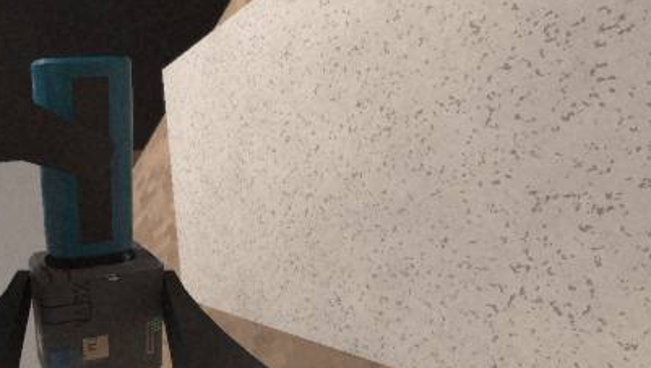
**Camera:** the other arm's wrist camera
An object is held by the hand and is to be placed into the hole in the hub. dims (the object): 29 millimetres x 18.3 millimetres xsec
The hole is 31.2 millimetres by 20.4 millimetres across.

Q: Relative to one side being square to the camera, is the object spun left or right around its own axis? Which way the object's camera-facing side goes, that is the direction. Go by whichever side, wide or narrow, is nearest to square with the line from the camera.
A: Right
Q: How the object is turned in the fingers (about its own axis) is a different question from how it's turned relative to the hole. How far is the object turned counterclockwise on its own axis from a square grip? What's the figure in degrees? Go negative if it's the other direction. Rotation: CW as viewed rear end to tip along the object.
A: 0
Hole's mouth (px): (90, 256)
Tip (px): (89, 249)
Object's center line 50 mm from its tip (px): (82, 89)
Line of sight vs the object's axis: 72°
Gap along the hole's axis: 2.5 mm
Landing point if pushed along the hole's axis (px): (90, 256)
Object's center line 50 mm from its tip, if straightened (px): (82, 89)
